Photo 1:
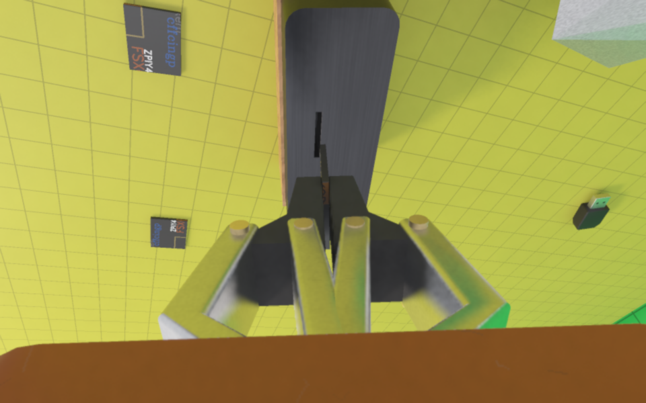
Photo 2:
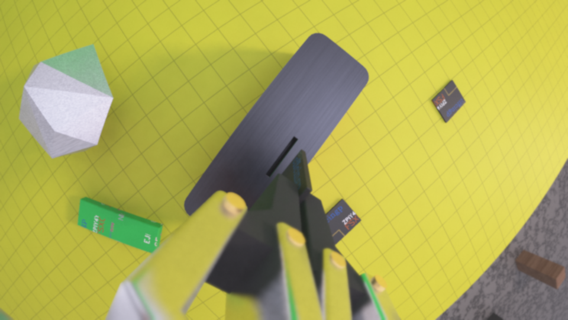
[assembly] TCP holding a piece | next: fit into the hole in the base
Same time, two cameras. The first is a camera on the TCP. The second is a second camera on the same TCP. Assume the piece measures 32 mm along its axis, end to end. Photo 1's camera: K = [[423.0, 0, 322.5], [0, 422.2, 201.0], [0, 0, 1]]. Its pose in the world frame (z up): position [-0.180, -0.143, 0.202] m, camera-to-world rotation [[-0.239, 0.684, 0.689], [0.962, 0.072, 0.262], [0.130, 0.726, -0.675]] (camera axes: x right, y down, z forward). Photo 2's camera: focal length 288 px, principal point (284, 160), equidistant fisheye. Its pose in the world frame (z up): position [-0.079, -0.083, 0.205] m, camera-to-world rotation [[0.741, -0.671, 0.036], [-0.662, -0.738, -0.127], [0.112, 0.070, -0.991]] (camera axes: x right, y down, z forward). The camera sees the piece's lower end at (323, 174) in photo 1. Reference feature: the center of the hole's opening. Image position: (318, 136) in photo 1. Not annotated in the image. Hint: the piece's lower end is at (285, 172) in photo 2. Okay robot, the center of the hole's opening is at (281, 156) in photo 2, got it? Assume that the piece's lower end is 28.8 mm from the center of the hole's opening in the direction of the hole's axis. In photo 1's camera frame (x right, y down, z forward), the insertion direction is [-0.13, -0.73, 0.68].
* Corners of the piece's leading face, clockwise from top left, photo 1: (319, 144), (325, 143), (326, 202), (321, 202)
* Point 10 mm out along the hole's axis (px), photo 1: (320, 151)
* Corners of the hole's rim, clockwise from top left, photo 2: (294, 136), (297, 139), (269, 177), (265, 174)
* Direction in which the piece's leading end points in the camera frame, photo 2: [0.00, -0.39, 0.92]
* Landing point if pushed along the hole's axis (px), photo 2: (279, 165)
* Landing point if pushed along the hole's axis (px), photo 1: (314, 127)
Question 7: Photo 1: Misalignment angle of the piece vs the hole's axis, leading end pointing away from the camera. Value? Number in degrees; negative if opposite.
20
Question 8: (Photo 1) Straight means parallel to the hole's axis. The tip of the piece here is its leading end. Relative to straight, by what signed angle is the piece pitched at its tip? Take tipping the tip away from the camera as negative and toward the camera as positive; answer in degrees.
-20°
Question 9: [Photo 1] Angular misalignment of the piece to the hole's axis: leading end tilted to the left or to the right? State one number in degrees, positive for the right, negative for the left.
3
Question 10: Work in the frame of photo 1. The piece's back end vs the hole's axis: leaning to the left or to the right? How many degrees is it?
3 degrees left
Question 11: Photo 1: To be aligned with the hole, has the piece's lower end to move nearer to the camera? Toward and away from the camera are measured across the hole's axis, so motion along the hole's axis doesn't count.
No
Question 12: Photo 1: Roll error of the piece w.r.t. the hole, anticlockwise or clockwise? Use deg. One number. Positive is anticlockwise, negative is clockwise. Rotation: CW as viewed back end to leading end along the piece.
2
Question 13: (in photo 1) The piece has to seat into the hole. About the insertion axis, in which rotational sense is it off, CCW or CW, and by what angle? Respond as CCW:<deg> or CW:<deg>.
CCW:2
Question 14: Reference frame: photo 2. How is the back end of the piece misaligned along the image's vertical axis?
Tilted down
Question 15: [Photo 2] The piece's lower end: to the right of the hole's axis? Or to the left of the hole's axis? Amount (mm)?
1.4 mm left
